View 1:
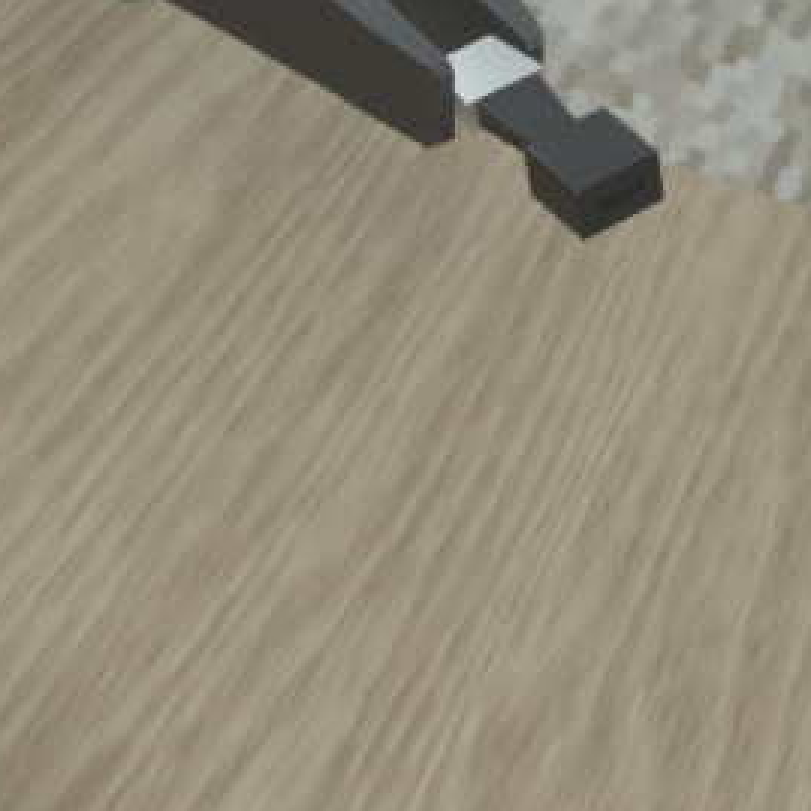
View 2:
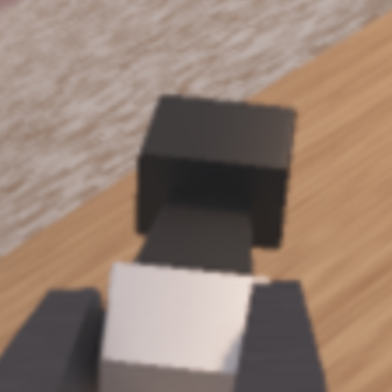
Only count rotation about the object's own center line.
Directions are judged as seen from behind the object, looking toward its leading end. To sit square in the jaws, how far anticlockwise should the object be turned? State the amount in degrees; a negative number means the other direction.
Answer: 10
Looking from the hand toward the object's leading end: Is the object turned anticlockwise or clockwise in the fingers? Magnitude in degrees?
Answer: clockwise, 10 deg
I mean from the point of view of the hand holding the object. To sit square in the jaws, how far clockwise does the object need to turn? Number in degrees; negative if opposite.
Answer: -10
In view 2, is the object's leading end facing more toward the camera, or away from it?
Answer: away
